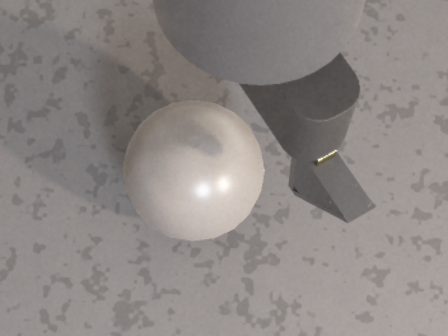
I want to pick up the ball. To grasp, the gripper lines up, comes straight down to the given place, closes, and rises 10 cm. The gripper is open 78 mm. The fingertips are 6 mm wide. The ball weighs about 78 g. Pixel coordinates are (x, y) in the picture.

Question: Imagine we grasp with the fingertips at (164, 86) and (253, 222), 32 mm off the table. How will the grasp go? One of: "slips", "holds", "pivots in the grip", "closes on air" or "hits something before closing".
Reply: holds
